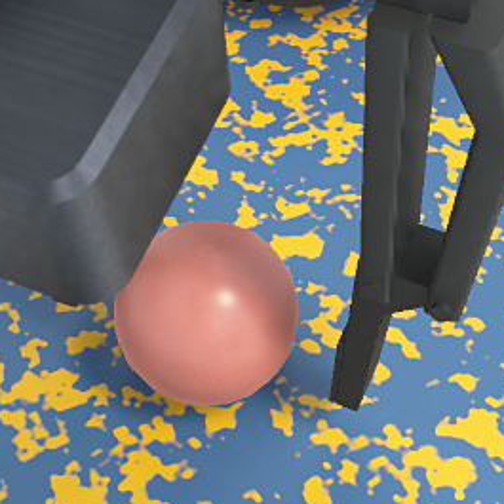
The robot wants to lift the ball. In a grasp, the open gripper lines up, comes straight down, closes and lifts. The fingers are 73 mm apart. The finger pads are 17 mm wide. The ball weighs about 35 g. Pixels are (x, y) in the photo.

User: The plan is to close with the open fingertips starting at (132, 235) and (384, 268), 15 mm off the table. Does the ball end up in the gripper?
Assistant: No
